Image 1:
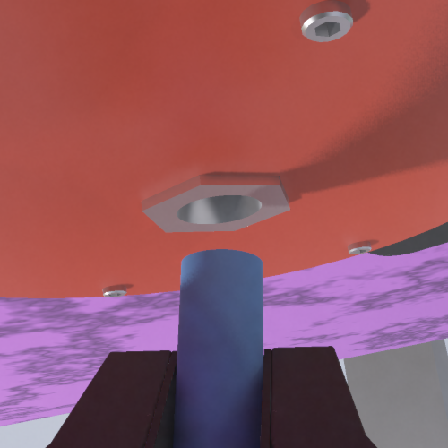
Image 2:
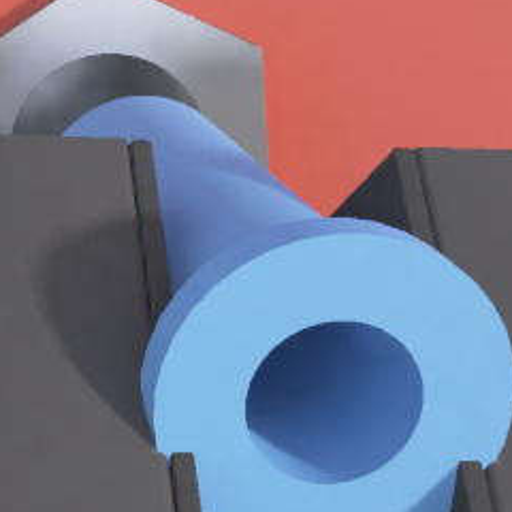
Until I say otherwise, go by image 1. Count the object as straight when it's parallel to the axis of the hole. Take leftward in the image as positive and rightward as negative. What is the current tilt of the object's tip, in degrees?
-7°
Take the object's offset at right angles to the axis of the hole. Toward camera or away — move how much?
0.8 mm away from the camera.
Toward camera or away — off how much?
0.8 mm toward the camera.
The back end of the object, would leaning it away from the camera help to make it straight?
Yes
